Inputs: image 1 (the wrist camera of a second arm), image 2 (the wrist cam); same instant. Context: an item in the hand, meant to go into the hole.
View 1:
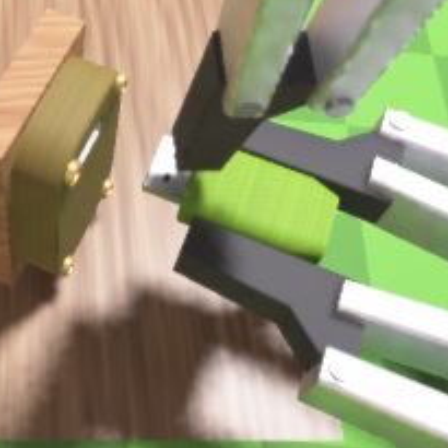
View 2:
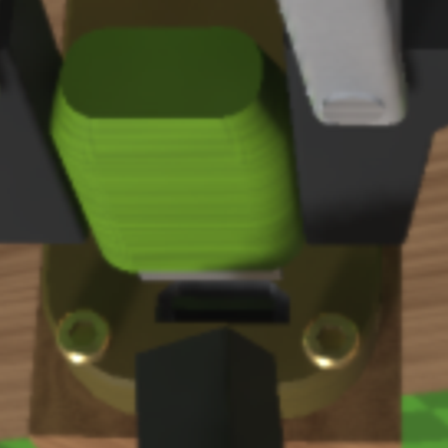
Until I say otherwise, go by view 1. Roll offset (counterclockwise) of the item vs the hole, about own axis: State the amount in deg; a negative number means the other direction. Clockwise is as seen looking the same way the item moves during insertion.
0

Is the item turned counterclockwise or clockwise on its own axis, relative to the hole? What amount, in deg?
0 deg

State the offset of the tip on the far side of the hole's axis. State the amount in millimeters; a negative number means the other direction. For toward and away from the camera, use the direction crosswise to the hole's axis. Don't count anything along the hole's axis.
-0.6

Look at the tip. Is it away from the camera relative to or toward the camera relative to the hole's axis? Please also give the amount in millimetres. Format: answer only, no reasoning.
0.6 mm toward

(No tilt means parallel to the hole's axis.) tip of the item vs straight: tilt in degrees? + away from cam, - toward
-3°

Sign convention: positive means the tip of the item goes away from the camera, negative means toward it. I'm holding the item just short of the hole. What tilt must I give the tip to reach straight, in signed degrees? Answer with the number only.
3

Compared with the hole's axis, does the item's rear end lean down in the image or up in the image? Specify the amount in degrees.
1 deg up
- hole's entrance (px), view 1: [90, 142]
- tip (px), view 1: [151, 164]
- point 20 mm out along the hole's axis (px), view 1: [173, 174]
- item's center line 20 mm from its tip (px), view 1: [238, 197]
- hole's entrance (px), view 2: [222, 301]
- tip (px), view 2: [212, 259]
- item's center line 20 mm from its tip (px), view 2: [188, 175]
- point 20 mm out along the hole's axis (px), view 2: [209, 234]
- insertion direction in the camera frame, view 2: [-0.03, 0.43, 0.90]
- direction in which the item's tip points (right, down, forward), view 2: [0.00, 0.45, 0.89]
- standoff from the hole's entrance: 14.8 mm
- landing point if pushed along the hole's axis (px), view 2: [222, 307]
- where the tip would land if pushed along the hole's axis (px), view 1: [91, 140]

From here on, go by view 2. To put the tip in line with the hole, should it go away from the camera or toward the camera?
away
